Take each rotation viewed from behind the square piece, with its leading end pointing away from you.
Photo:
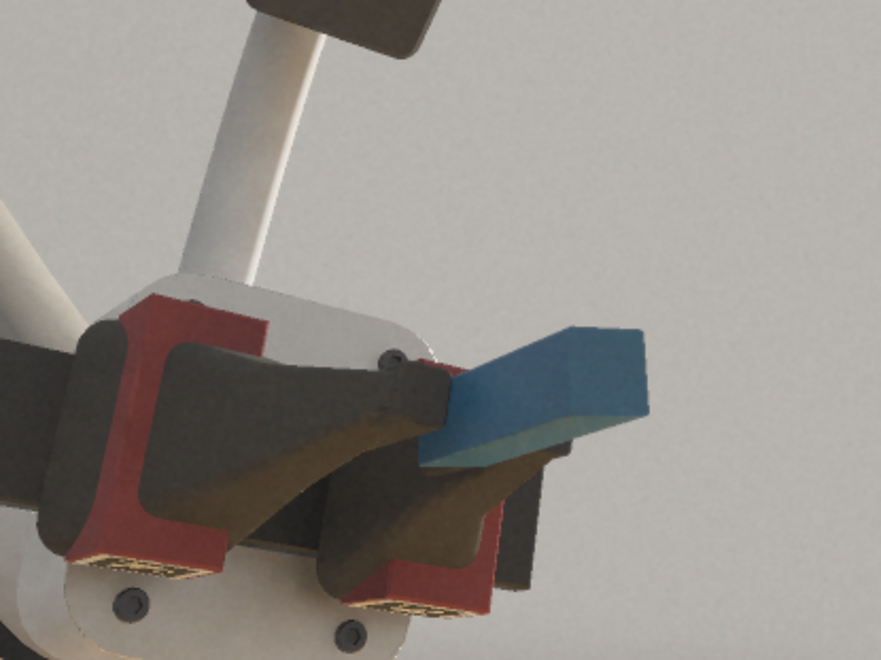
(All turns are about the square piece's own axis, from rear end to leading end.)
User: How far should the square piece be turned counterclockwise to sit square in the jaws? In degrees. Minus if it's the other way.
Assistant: 10
